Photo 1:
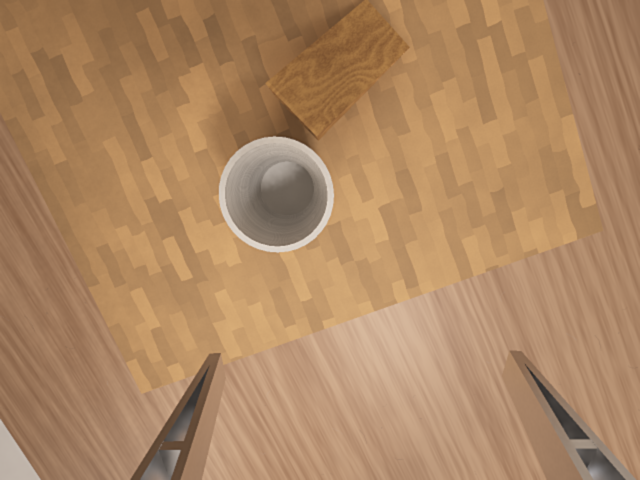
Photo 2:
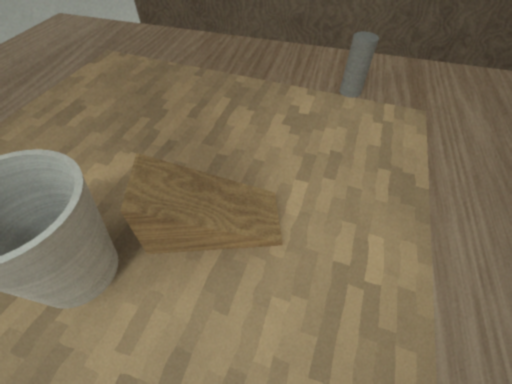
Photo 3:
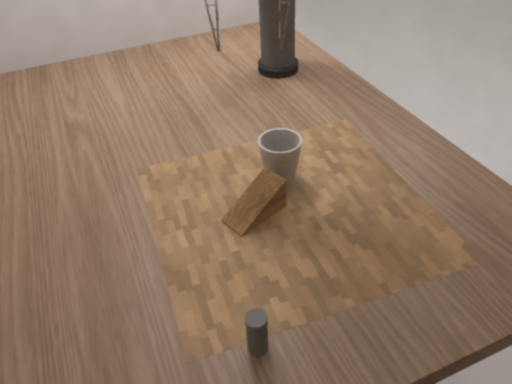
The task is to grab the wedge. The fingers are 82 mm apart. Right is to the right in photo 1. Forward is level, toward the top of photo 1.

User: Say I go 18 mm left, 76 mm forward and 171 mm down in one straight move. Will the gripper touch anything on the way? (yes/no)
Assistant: yes
